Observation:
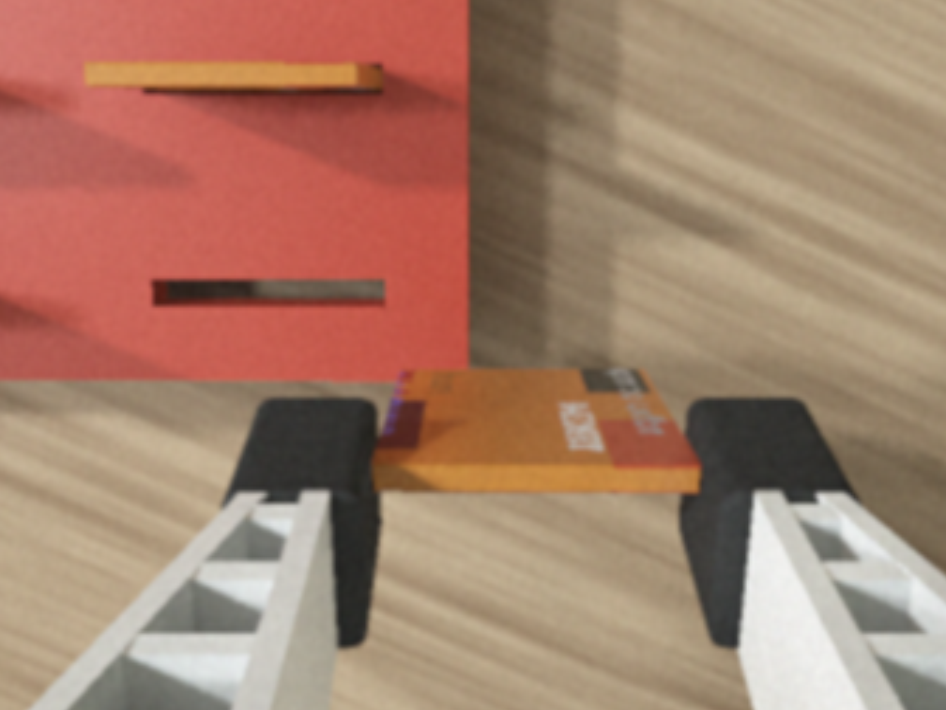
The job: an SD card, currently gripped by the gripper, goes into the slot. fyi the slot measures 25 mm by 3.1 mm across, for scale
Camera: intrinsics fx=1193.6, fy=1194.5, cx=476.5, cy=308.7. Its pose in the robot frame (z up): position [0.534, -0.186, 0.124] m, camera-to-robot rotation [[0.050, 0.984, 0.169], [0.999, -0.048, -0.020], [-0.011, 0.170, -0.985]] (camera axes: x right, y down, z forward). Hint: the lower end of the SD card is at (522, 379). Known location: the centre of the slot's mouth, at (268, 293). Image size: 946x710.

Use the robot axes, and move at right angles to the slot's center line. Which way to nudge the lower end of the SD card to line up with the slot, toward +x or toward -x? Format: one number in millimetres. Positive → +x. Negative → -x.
-8.3
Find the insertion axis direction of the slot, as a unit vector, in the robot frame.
[0.00, 0.00, -1.00]
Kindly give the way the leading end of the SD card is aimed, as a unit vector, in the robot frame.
[0.00, -0.01, -1.00]
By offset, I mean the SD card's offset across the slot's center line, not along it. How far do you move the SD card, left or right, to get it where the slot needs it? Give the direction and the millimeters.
26.8 mm left
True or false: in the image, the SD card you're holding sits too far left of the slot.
False
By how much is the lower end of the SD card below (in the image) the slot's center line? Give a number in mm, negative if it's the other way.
+7.0
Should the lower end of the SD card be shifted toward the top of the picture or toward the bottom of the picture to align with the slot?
up
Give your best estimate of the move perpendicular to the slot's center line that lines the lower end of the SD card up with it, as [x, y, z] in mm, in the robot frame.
[-8.3, -26.4, 0.0]
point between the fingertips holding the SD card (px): (530, 467)
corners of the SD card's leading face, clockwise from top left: (400, 368), (643, 369), (643, 389), (401, 389)
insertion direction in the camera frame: [0.01, -0.17, 0.99]
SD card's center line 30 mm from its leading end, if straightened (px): (532, 471)
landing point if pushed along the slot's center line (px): (519, 358)
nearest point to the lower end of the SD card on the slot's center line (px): (250, 308)
